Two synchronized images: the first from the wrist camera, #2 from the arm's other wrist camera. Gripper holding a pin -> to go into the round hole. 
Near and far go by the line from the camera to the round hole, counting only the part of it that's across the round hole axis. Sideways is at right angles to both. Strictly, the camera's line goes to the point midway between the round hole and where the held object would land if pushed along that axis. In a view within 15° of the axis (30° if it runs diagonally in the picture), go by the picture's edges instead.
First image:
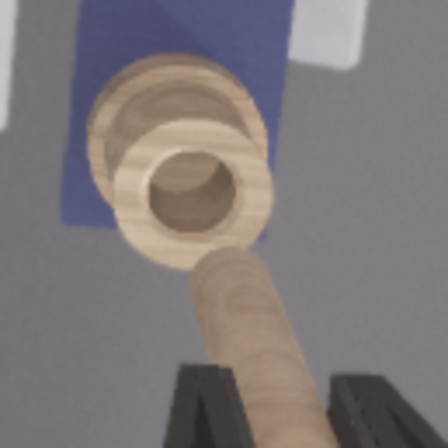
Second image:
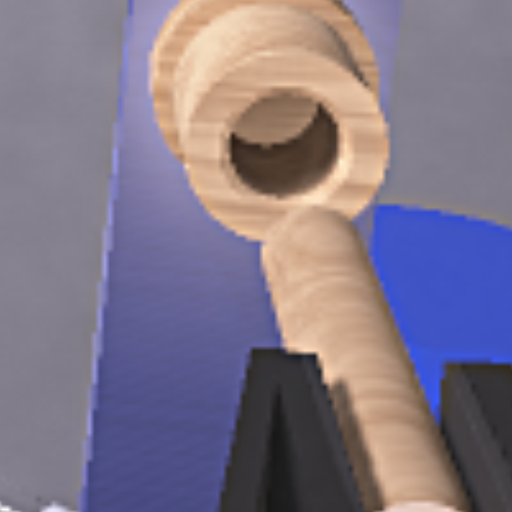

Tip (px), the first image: (229, 284)
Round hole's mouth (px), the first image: (192, 195)
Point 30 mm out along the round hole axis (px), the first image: (223, 290)
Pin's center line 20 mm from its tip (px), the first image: (256, 365)
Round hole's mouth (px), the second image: (286, 149)
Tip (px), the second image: (313, 253)
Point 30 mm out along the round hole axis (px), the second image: (329, 274)
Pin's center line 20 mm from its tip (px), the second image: (348, 358)
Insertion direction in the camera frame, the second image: [0.06, -0.24, 0.97]
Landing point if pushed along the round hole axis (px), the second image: (276, 144)
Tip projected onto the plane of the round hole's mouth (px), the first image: (200, 199)

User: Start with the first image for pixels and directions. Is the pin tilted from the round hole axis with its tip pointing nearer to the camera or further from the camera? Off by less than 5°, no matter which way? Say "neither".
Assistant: neither

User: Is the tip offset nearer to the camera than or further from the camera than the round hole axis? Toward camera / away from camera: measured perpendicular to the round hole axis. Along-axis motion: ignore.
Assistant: Further

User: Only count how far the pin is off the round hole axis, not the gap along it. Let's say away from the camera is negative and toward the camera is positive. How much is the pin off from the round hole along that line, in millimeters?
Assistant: -0.8 mm

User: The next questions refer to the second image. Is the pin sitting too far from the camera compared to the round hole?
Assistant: No

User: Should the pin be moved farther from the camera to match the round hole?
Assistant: Yes

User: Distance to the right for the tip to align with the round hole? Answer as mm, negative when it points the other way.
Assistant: 0.7

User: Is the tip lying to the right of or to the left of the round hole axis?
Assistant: Left
